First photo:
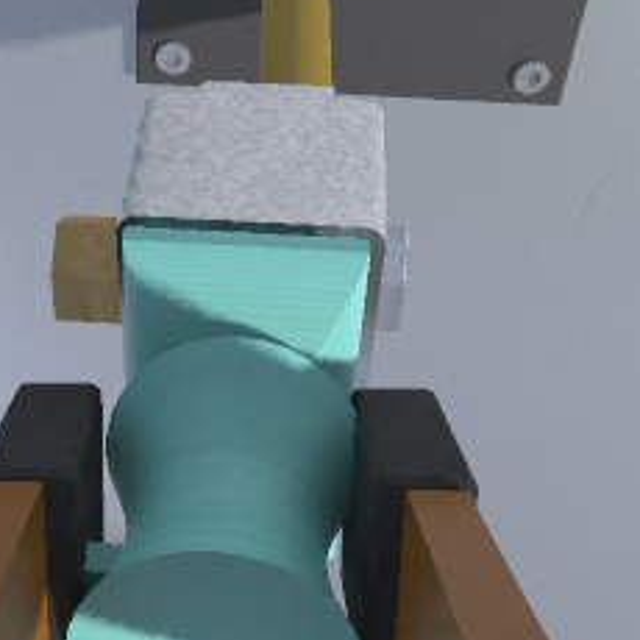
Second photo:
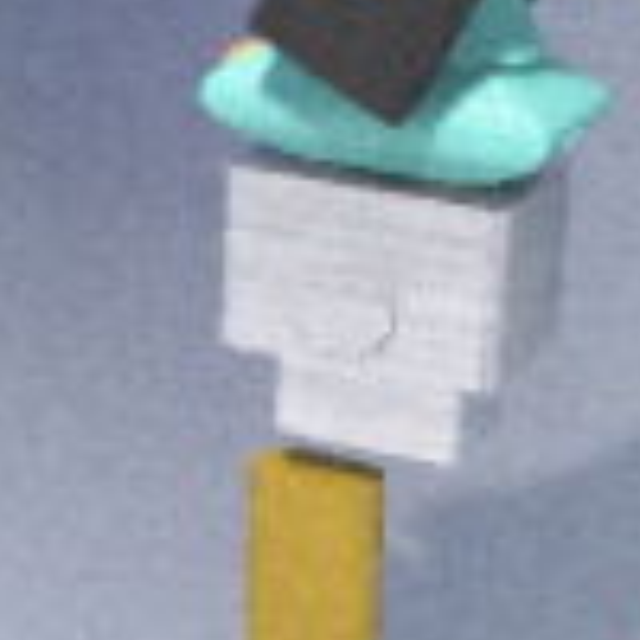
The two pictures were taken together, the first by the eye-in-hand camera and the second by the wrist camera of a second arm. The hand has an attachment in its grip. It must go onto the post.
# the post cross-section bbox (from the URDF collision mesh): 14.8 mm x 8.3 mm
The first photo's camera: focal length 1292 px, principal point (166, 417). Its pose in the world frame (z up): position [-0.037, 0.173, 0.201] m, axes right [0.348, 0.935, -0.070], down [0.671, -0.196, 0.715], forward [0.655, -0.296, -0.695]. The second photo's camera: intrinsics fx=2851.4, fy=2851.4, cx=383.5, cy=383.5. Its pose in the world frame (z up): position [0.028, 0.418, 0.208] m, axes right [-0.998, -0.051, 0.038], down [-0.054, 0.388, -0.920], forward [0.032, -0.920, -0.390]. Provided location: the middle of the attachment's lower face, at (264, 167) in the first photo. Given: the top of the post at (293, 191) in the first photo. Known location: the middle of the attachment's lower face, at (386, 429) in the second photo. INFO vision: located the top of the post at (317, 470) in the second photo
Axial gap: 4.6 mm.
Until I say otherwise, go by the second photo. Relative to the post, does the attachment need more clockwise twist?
Yes.
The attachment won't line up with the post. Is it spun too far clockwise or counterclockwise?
It's spun 2° too far counterclockwise.
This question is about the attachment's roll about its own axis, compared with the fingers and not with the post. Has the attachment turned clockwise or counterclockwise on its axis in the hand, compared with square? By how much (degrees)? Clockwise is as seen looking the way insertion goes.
0°
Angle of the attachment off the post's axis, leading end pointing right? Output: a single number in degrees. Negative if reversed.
-1
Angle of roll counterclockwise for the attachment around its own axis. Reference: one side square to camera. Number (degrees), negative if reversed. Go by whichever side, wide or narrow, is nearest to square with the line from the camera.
-21
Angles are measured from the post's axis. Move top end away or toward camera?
toward
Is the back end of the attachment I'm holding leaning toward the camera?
No.
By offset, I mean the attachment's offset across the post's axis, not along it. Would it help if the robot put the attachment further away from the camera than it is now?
No
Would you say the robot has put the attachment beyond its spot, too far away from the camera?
Yes
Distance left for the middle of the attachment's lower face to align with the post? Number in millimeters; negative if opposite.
7.0
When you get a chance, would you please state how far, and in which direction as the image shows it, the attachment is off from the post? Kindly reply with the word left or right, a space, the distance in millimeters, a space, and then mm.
right 7.0 mm
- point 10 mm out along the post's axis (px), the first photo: (293, 248)
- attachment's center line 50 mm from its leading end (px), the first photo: (226, 543)
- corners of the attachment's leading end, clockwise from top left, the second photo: (271, 432), (324, 391), (500, 425), (453, 469)
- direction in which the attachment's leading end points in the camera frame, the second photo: [-0.05, 0.93, 0.36]
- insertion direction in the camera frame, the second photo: [-0.04, 0.92, 0.39]
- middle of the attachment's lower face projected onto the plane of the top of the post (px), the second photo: (385, 469)
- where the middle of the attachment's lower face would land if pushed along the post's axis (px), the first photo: (265, 142)
